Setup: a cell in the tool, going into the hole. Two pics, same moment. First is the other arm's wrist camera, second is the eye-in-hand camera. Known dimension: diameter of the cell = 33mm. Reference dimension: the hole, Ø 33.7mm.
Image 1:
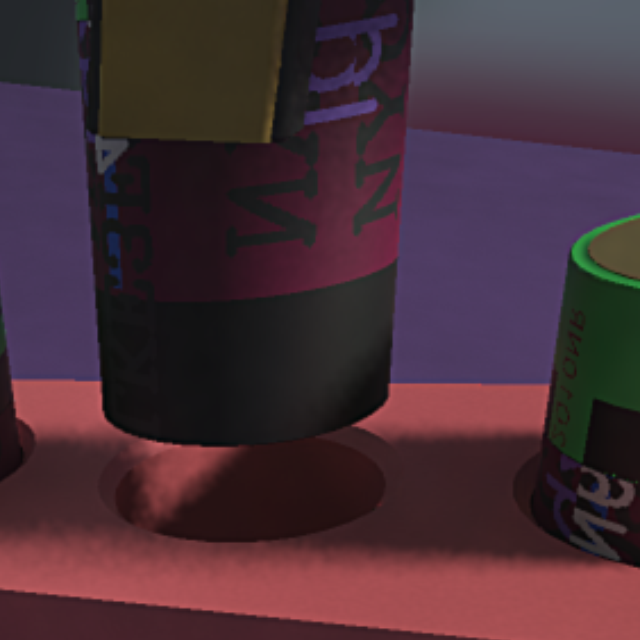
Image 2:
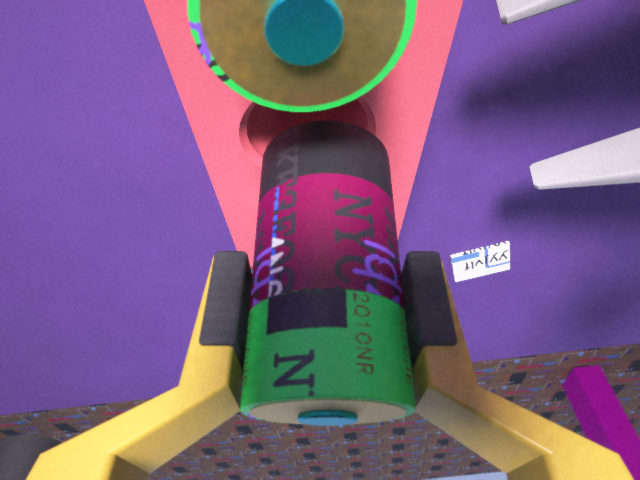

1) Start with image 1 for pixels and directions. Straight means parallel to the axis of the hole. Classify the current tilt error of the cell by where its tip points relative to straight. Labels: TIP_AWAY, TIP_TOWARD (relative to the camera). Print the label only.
TIP_TOWARD

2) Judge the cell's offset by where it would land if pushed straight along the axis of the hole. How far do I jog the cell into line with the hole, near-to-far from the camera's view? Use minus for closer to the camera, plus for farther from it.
+4 mm

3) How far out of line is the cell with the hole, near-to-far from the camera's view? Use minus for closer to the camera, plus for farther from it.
-4 mm
